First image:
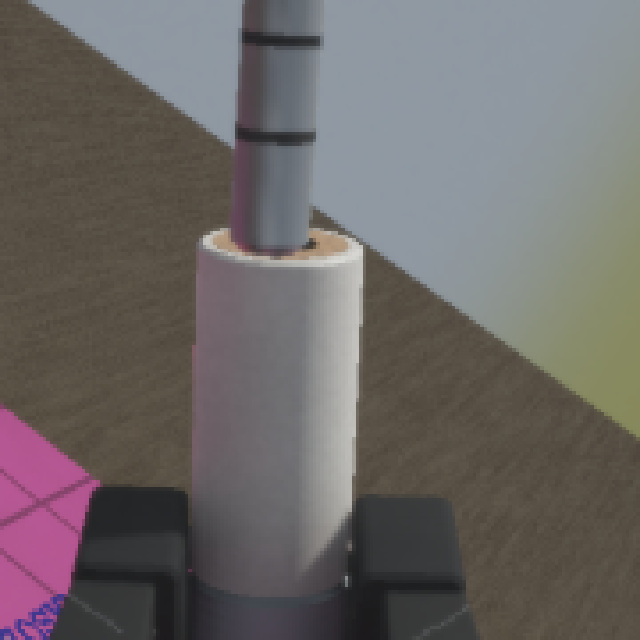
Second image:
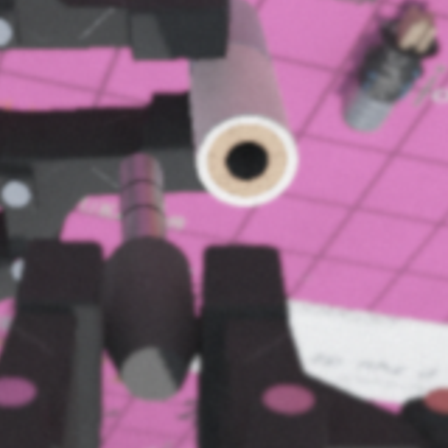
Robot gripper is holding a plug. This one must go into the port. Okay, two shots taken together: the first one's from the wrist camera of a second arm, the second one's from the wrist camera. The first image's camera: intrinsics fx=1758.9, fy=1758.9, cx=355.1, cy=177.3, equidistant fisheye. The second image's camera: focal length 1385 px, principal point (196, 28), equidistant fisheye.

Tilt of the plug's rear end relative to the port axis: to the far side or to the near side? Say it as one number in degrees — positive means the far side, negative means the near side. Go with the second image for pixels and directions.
1
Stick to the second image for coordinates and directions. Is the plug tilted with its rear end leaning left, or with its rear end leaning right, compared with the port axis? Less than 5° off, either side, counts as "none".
none
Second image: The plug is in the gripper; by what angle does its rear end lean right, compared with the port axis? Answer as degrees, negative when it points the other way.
1
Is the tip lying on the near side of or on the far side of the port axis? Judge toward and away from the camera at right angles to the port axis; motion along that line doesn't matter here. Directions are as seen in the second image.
Near side
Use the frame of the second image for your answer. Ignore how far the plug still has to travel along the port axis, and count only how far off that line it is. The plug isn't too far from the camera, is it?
No, it isn't.
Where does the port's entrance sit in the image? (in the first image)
(280, 243)
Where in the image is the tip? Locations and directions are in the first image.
(268, 250)
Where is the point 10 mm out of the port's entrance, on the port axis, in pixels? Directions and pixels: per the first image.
(284, 131)
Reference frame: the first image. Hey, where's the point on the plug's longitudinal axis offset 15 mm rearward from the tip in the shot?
(279, 63)
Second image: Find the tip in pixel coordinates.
(139, 170)
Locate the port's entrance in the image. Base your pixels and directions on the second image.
(247, 160)
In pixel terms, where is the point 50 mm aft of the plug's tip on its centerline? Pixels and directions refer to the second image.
(153, 363)
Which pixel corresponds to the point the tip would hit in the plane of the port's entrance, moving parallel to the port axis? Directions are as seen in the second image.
(139, 162)
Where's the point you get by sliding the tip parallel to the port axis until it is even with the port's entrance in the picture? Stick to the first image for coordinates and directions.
(266, 286)
